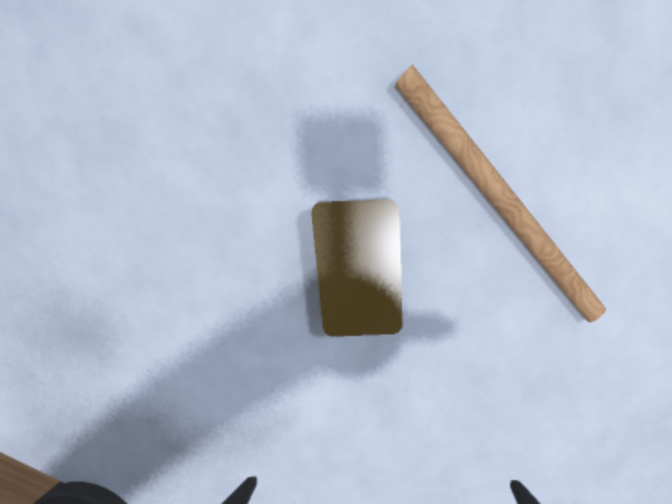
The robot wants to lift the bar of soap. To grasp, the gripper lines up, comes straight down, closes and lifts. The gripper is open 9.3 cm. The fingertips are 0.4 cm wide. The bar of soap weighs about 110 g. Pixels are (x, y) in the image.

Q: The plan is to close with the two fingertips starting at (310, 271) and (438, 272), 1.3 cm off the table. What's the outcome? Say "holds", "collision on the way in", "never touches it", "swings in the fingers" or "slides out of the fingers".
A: holds
